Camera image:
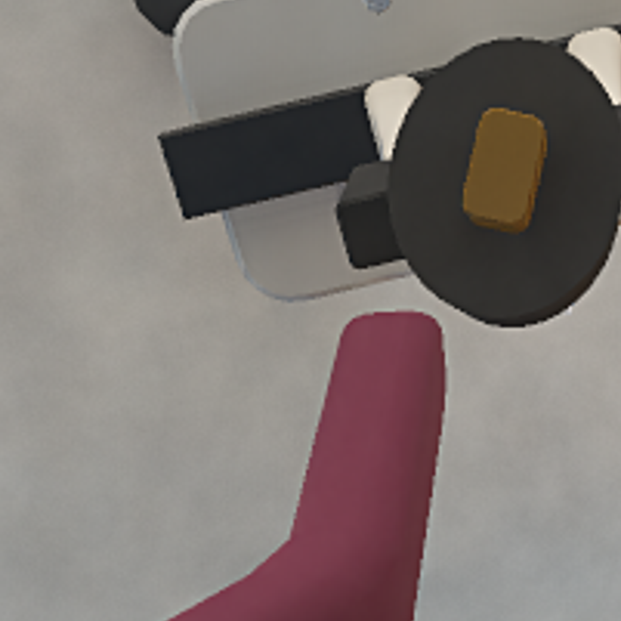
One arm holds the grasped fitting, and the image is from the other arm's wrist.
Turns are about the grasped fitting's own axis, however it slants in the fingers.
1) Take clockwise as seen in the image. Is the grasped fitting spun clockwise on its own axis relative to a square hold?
yes
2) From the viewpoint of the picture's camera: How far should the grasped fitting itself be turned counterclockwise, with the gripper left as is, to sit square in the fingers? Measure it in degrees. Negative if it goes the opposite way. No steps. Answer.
26.5
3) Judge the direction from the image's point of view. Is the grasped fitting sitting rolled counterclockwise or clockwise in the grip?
clockwise
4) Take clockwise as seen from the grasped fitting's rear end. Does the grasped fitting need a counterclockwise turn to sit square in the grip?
no
